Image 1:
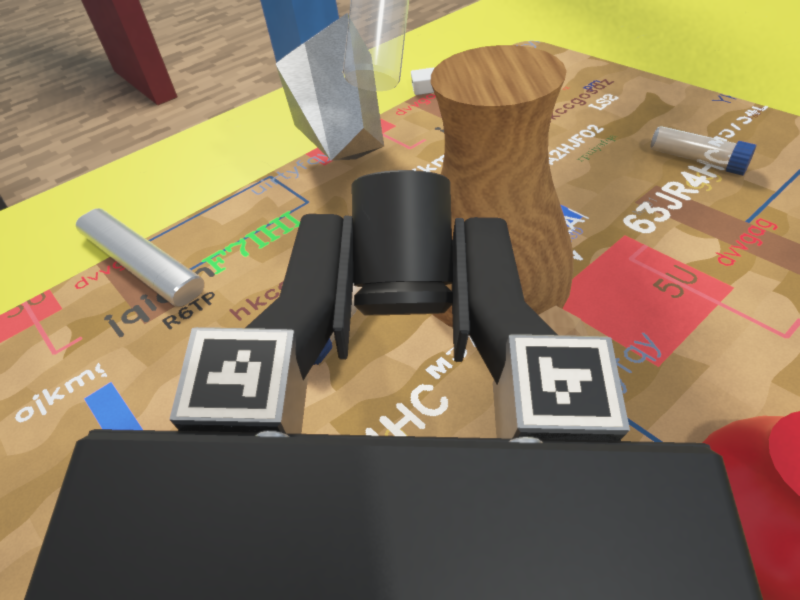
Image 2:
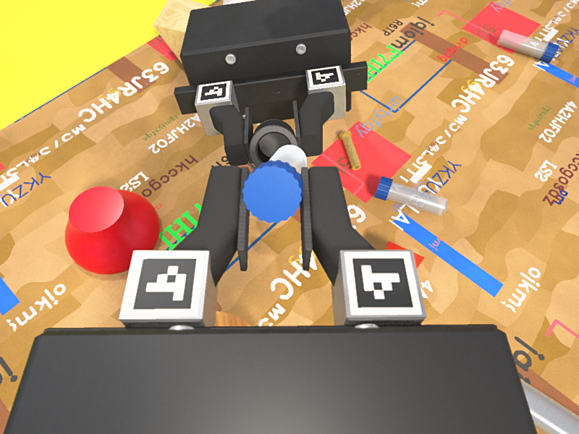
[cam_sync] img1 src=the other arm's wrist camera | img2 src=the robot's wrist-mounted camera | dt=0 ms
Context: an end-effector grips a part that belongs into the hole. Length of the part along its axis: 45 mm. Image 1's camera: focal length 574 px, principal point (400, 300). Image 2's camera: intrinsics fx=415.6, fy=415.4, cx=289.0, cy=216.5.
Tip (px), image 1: (371, 81)
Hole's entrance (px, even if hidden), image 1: (400, 182)
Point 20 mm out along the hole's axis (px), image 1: (398, 86)
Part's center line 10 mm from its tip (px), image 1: (376, 33)
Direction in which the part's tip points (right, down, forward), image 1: [-0.11, 0.99, -0.02]
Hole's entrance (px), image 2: (274, 150)
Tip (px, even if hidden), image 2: (290, 161)
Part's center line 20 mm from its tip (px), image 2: (283, 173)
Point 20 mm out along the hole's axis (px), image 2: (274, 159)
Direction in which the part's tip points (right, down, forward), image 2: [0.10, -0.31, 0.94]
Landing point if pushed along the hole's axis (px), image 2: (288, 151)
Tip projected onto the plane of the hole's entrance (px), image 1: (373, 184)
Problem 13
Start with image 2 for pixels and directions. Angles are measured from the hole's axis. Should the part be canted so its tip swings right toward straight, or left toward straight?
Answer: Left
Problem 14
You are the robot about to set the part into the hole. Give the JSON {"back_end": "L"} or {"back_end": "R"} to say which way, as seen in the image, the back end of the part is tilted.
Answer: {"back_end": "L"}
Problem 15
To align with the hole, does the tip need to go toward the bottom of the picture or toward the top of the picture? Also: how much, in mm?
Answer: 0.3 mm up
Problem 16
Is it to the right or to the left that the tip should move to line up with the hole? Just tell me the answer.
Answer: Left
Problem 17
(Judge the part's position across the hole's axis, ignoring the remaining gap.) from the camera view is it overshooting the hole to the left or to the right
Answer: to the right
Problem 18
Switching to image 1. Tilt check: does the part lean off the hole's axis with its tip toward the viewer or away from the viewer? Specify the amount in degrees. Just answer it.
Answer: 1.4° away
